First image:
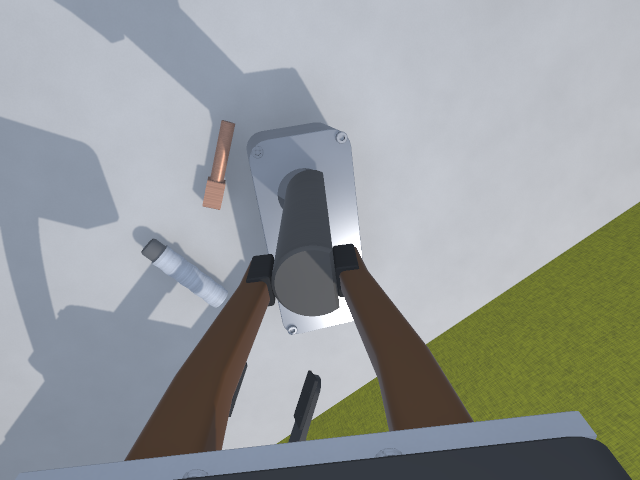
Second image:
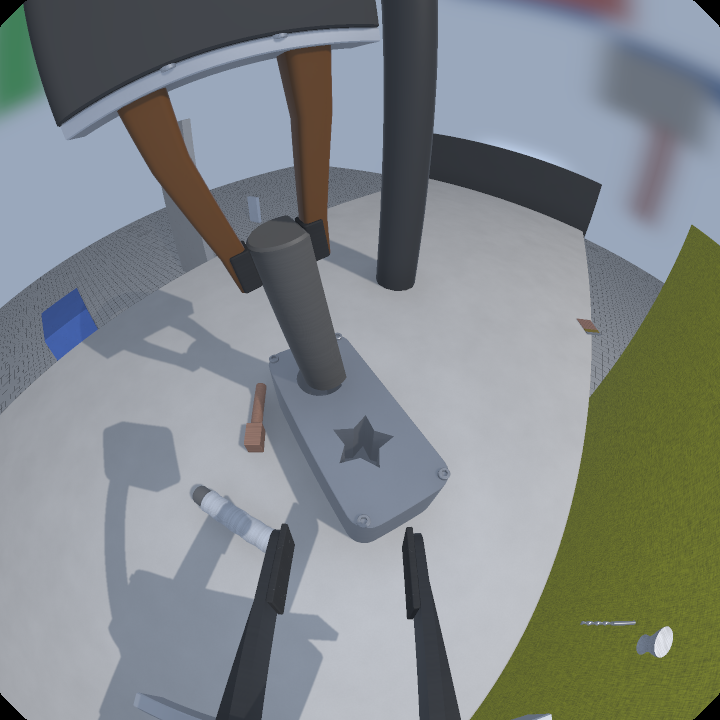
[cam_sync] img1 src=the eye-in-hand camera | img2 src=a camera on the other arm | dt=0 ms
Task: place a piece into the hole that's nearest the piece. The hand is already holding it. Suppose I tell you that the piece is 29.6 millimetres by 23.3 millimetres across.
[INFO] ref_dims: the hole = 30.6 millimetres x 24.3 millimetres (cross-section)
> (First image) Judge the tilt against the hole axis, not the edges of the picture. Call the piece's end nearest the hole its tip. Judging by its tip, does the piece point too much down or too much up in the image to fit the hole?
up

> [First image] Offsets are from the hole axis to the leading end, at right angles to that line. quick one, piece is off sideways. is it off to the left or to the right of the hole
to the right

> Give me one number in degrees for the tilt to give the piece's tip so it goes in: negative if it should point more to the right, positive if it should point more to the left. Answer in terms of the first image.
+10.6°

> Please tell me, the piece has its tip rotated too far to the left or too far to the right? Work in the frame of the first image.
Too far to the right.
